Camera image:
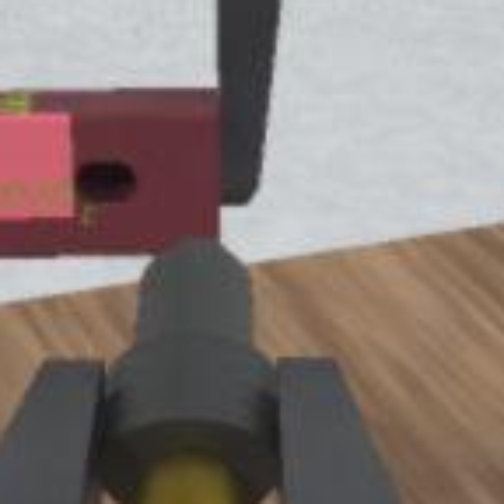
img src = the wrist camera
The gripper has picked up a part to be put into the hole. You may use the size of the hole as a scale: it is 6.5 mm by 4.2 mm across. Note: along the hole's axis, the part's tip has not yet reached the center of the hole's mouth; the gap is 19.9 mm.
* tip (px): [197, 247]
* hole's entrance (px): [105, 183]
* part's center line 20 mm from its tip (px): [194, 338]
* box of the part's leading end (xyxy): [179, 237, 216, 258]
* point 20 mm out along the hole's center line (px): [96, 229]
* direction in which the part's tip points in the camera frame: [0.01, -0.46, 0.89]
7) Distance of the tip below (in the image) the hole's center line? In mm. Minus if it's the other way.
1.7
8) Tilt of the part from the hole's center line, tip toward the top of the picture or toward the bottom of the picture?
up
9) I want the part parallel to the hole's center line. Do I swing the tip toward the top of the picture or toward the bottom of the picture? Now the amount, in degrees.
7° down
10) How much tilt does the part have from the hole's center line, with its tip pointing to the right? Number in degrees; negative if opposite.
1
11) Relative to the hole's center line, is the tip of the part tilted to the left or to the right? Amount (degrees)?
1° right
